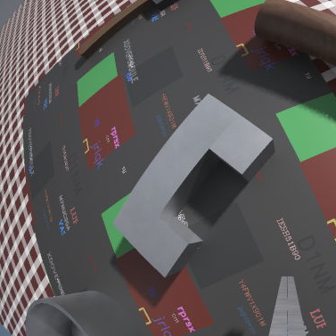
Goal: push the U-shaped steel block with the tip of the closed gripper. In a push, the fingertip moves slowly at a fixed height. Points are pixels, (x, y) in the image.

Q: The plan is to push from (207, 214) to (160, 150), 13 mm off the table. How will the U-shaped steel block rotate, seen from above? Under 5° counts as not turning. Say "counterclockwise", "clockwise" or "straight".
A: clockwise
